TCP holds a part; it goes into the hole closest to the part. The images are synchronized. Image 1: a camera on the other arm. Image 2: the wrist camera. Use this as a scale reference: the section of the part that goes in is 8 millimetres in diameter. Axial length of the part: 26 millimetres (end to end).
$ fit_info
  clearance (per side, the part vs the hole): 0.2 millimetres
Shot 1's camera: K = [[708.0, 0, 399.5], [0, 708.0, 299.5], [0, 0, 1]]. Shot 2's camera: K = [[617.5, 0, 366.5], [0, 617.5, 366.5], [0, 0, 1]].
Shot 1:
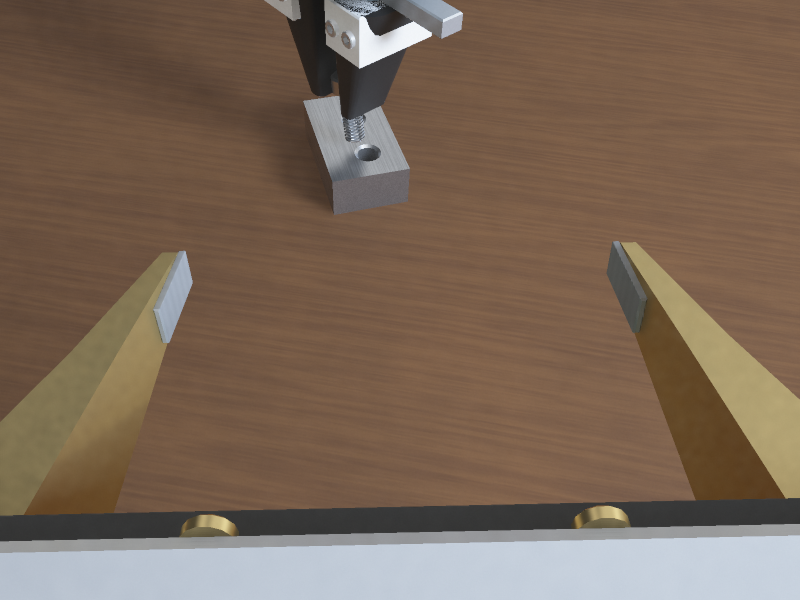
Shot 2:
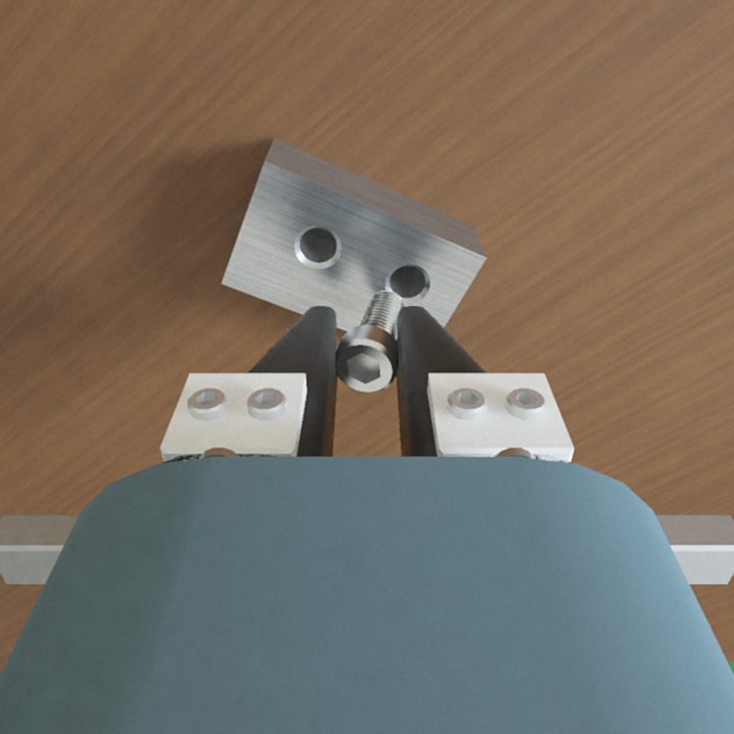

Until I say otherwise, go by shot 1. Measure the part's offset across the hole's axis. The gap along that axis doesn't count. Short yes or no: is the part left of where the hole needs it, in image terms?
Yes
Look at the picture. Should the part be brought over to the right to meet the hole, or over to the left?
right
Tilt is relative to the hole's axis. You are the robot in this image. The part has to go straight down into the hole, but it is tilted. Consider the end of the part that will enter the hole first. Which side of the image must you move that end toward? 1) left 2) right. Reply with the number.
1
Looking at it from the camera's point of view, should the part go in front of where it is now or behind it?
front
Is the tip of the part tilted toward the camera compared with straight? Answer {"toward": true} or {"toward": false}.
{"toward": true}
